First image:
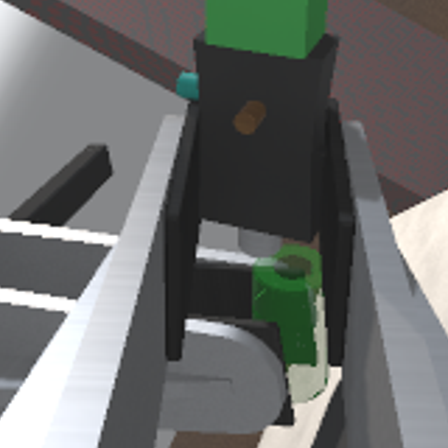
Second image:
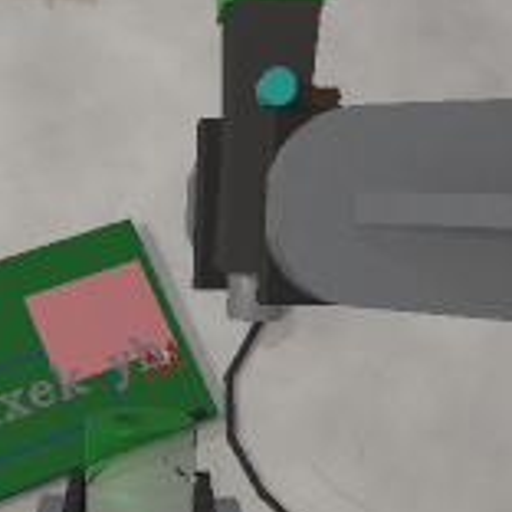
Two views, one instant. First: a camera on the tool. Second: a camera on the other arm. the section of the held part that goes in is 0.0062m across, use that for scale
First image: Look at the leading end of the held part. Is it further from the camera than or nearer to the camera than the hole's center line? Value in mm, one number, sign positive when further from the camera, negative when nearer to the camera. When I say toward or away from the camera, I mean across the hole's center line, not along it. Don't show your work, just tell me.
-11.5
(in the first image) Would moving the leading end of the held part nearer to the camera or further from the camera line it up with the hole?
further
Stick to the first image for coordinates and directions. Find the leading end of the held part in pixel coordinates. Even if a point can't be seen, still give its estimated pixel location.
(259, 245)
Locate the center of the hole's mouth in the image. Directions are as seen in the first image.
(293, 267)
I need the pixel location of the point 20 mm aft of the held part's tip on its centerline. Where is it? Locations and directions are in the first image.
(264, 122)
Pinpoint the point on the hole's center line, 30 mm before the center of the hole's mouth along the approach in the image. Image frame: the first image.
(297, 99)
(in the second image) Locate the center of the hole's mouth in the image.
(140, 418)
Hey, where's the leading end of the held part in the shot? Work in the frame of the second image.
(254, 318)
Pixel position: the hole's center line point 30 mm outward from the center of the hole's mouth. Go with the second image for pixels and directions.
(145, 151)
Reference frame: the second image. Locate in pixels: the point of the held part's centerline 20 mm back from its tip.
(262, 133)
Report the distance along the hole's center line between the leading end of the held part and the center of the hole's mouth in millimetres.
12.0 mm
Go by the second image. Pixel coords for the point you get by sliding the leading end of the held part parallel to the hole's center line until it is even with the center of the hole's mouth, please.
(249, 423)
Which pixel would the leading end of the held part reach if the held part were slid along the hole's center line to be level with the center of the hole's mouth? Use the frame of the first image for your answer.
(259, 313)
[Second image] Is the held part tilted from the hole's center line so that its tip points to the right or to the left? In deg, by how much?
0 degrees
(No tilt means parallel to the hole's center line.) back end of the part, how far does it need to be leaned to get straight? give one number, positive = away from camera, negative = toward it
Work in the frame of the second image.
-2°
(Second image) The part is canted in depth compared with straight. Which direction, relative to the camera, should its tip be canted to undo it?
Away from the camera
